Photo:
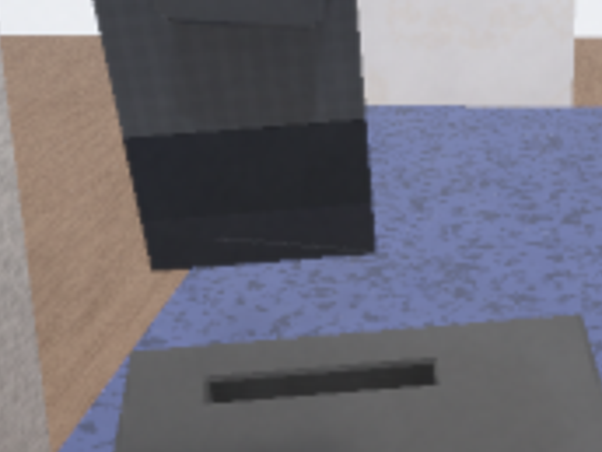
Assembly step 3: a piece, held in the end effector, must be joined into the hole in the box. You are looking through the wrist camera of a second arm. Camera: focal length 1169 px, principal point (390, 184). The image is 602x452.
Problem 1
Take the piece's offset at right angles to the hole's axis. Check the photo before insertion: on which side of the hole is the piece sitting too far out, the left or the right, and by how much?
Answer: The left, 2.6 mm

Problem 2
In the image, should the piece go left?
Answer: No

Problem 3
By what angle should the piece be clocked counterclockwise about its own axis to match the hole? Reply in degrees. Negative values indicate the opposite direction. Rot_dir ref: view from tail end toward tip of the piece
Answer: 0
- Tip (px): (264, 259)
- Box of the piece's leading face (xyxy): [151, 246, 376, 272]
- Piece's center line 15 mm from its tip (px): (233, 51)
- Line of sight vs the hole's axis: 46 deg
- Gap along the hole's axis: 10.9 mm
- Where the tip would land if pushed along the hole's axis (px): (282, 382)
